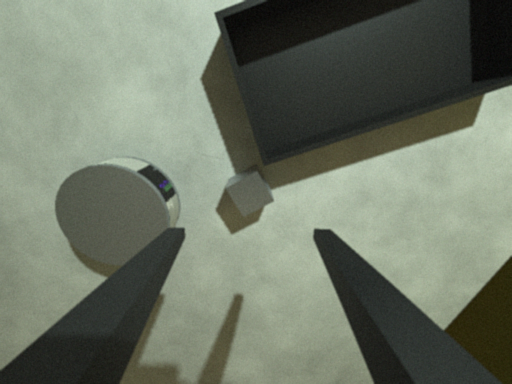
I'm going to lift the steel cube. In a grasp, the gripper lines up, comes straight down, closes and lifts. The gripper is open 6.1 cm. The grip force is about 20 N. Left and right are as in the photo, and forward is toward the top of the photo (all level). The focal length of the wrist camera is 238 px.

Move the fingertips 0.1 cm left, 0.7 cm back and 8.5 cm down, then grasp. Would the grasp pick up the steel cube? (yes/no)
yes

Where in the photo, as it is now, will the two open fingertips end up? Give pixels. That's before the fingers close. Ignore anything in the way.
(211, 189) and (285, 190)

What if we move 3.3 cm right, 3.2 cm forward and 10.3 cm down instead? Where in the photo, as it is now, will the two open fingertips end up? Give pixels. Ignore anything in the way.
(253, 138) and (325, 140)
